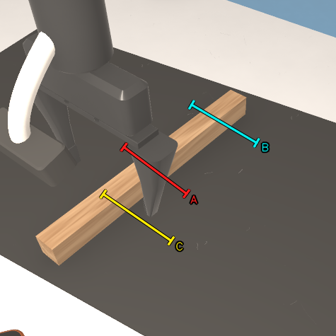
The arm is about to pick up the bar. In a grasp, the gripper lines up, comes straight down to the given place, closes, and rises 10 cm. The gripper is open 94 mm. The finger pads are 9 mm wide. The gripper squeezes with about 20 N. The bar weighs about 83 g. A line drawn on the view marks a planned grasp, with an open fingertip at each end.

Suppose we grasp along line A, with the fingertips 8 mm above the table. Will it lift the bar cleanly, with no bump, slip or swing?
Yes.
